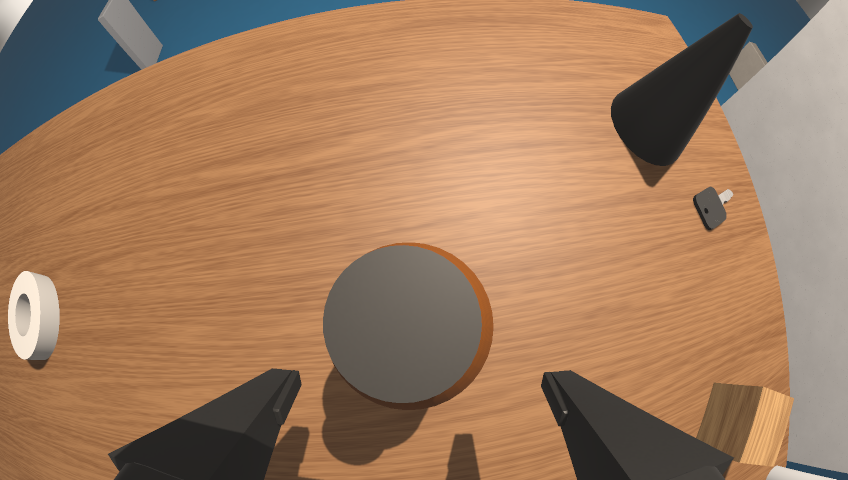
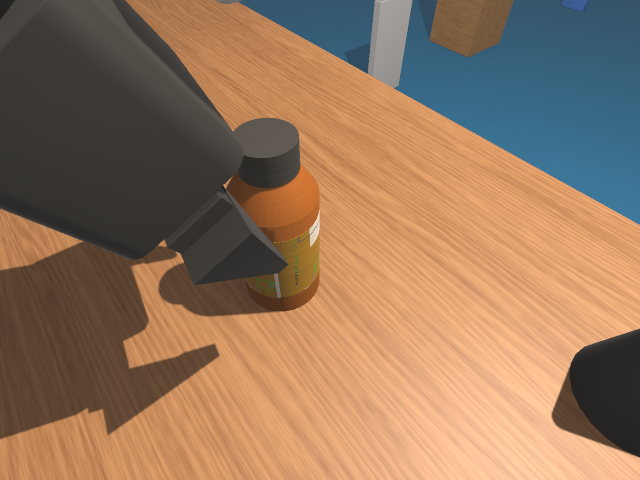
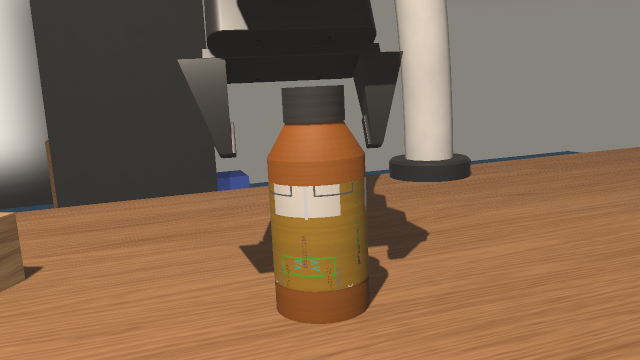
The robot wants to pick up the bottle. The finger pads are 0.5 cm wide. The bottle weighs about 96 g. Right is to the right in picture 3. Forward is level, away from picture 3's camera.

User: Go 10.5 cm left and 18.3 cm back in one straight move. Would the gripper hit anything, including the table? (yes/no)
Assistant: yes
